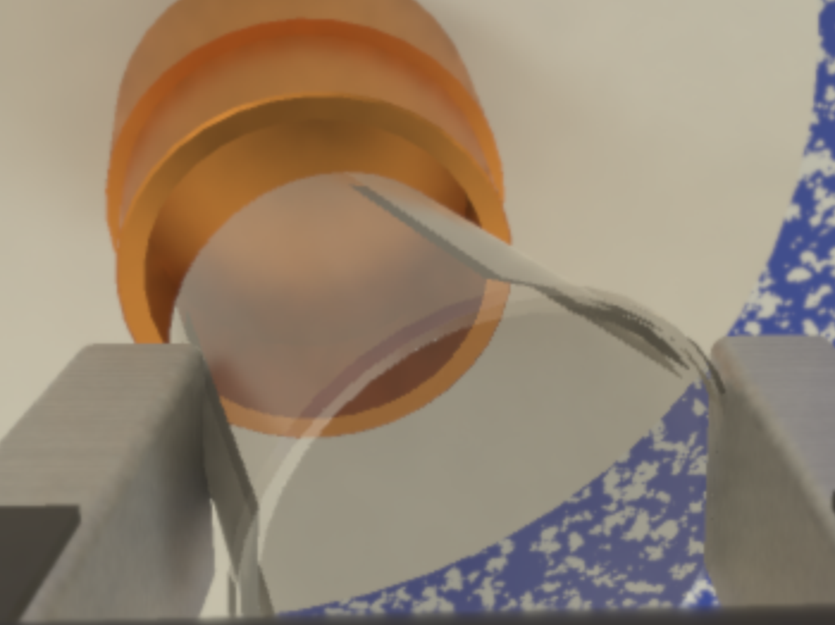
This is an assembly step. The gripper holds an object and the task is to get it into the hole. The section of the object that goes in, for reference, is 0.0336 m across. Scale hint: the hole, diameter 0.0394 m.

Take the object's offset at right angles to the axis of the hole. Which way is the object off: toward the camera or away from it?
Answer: Toward the camera, 3.1 mm.
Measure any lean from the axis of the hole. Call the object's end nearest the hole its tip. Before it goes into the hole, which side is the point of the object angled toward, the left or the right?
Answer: It's angled toward the left.
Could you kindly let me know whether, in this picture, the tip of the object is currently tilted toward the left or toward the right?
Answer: The tip is tilted toward the left.
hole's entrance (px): (319, 277)
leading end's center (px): (327, 320)
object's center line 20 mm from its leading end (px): (400, 412)
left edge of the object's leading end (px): (173, 364)
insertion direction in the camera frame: [-0.19, -0.50, 0.85]
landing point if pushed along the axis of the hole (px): (318, 253)
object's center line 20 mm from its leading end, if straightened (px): (342, 426)
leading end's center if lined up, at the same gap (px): (328, 345)
